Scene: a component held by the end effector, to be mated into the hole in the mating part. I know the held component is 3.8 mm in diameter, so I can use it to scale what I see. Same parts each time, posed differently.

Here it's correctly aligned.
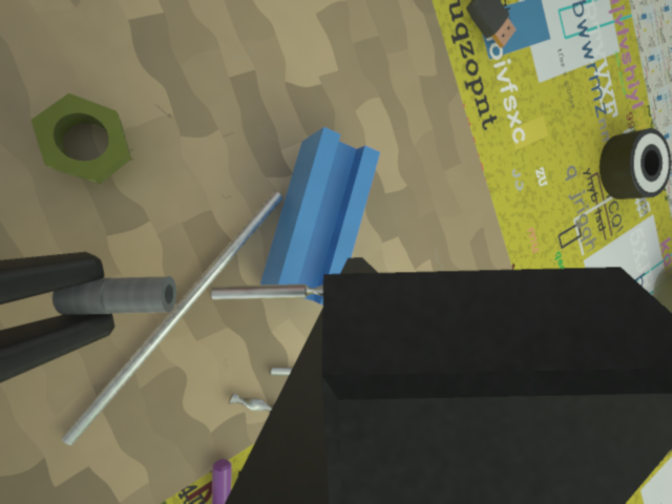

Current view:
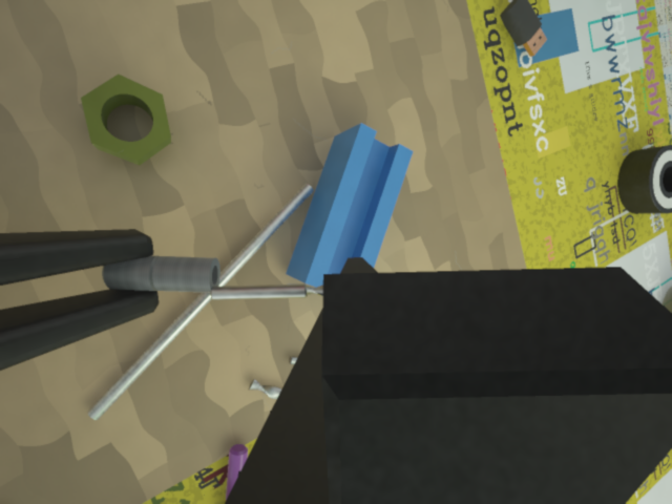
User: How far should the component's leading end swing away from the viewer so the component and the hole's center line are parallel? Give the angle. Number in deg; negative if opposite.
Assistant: -1
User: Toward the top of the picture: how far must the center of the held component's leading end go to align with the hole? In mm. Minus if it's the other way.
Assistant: 4.9
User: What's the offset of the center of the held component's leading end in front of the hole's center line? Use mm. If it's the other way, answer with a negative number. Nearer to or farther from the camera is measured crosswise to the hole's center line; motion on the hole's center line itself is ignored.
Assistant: 2.1
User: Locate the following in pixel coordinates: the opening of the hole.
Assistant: (215, 275)

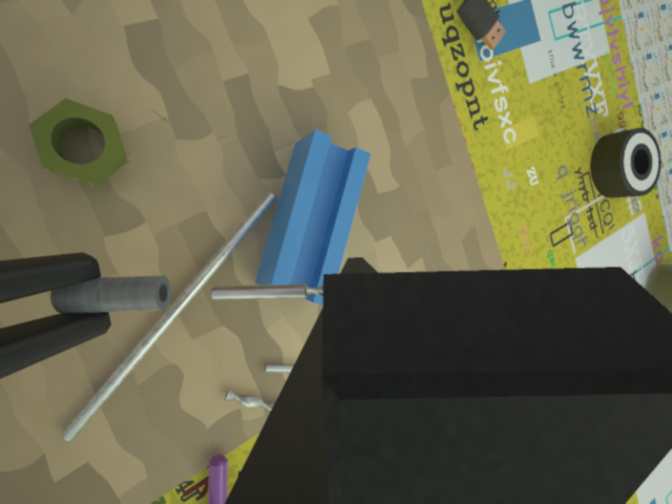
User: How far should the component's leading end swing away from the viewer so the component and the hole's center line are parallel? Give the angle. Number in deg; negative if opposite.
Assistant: 0
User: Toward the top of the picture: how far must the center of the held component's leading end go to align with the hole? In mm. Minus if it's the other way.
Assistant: 0.5
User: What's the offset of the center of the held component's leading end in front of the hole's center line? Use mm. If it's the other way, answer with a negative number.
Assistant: 3.5
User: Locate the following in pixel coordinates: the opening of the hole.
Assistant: (163, 292)

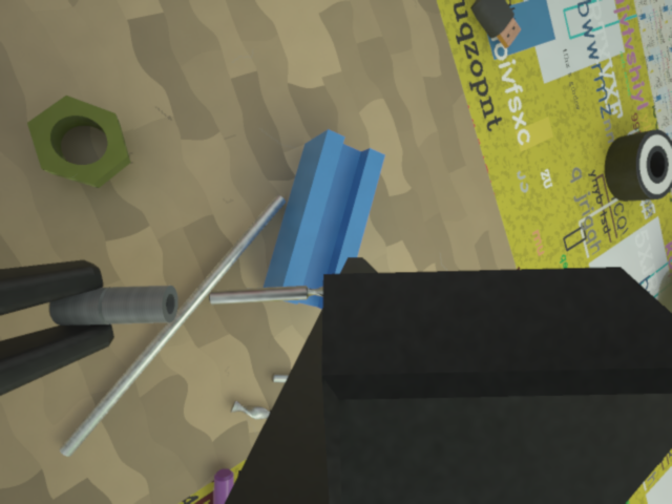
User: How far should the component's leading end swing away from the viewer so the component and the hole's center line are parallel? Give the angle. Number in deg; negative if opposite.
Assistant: 4
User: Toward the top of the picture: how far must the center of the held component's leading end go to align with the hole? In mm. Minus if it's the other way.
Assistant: -1.3
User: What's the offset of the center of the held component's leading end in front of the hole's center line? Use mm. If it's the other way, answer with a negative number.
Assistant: -0.3
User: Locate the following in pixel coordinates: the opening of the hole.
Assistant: (170, 303)

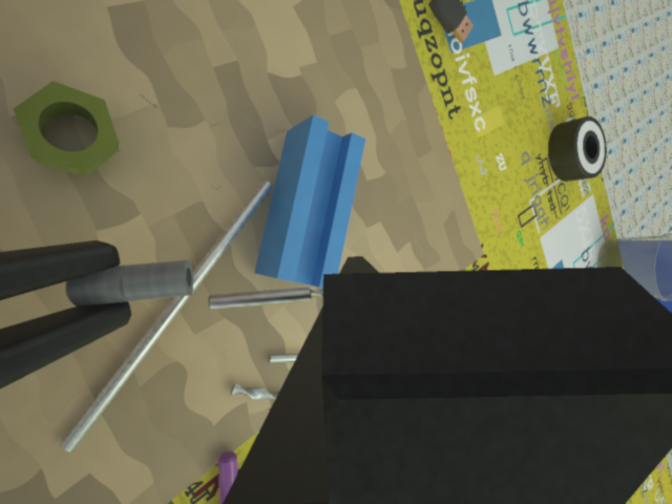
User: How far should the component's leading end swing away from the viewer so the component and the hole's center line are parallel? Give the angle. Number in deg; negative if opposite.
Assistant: 6
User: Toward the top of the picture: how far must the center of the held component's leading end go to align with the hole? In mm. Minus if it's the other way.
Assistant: 6.9
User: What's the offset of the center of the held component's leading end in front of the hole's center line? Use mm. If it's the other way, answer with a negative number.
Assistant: 8.4
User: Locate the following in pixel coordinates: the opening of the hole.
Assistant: (189, 277)
